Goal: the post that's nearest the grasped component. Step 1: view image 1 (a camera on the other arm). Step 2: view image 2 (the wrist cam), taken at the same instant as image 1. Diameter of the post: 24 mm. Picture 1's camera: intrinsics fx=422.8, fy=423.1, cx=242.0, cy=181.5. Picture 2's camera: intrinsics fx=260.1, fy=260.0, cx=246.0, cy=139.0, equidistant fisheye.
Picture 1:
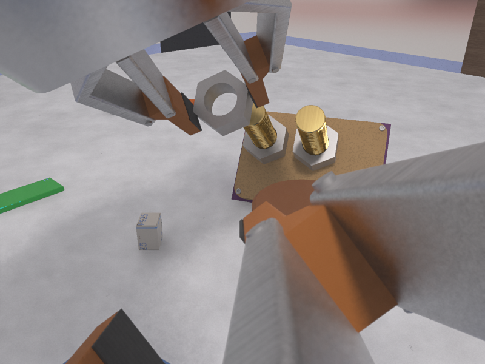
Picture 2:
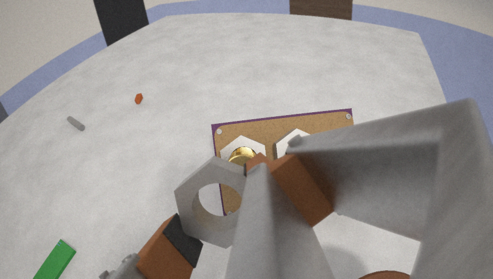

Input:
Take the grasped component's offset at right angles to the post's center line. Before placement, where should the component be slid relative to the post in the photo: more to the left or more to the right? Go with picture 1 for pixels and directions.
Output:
It should be slid more to the right.
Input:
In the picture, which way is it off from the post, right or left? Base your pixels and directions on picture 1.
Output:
left
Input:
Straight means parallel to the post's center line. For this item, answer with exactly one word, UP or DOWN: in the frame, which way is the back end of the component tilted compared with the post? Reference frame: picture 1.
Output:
DOWN
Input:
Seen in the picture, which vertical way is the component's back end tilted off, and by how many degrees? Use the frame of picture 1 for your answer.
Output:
Down, 3°
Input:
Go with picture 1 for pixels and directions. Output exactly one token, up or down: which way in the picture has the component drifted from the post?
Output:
down
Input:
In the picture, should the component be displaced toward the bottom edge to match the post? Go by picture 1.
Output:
No
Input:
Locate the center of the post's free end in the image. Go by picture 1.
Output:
[250, 112]
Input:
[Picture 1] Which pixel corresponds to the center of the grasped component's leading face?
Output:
[227, 108]
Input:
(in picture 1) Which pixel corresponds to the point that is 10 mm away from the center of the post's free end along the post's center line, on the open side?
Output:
[247, 107]
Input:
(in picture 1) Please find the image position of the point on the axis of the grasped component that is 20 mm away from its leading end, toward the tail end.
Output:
[220, 99]
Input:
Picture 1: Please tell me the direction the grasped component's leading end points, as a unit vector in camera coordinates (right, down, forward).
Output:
[0.22, 0.16, 0.96]
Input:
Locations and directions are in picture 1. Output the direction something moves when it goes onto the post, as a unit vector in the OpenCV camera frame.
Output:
[0.23, 0.21, 0.95]
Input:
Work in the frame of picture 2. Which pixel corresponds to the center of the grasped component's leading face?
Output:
[221, 195]
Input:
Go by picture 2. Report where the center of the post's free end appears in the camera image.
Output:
[242, 173]
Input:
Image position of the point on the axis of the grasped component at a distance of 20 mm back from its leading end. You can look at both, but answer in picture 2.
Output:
[217, 208]
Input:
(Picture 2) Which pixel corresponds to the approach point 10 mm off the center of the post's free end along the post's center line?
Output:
[242, 176]
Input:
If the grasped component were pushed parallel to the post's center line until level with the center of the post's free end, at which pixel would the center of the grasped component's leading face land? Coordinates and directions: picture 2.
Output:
[224, 186]
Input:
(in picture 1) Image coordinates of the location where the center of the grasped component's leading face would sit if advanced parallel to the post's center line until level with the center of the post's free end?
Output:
[234, 118]
